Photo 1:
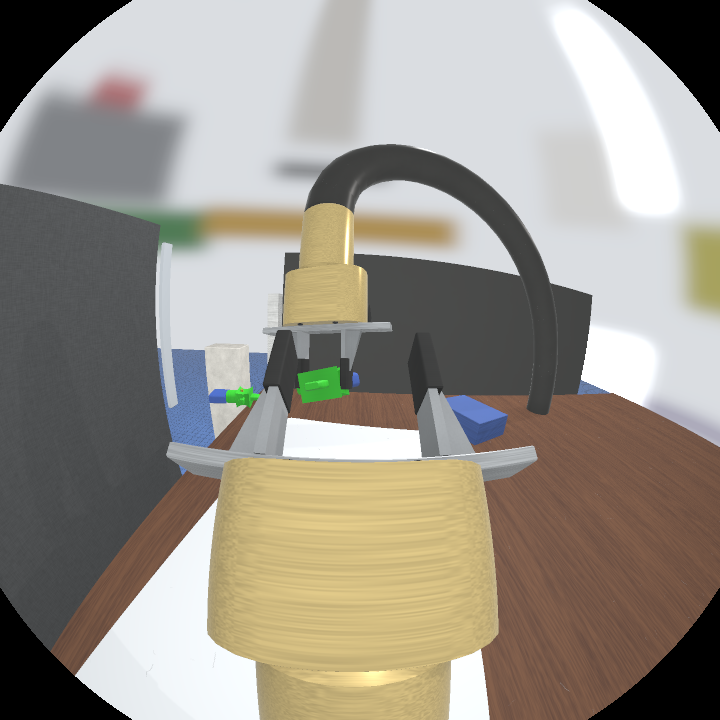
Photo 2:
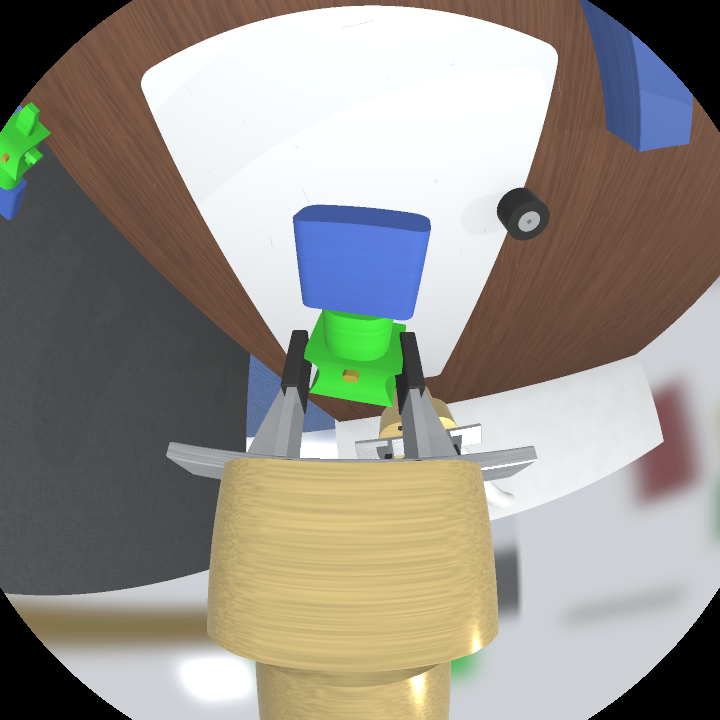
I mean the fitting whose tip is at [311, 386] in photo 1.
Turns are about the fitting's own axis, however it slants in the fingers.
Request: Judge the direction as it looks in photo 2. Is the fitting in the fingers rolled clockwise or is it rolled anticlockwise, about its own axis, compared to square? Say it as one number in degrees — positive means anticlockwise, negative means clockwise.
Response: -11
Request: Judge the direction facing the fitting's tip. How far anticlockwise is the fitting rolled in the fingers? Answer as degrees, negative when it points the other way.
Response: 11
